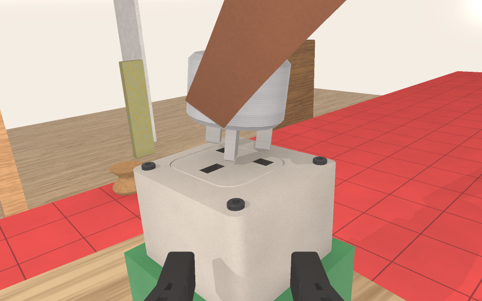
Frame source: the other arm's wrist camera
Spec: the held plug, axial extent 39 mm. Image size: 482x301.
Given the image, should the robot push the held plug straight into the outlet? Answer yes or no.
No. Swing the held plug's tail end 7.4° left, pivoting on its bottom. Turn it 35.5° clockwise, as seen from its tail end. Move the held plug 3.3 mm left and 5.9 mm toward the camera. Then guide it straight in.
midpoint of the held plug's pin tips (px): (234,152)
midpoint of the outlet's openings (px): (226,162)
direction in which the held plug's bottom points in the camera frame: [-0.08, 0.94, 0.33]
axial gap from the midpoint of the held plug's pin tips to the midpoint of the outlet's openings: 2.2 mm
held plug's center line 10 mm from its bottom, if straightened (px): (232,128)
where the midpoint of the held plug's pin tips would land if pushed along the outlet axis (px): (234,156)
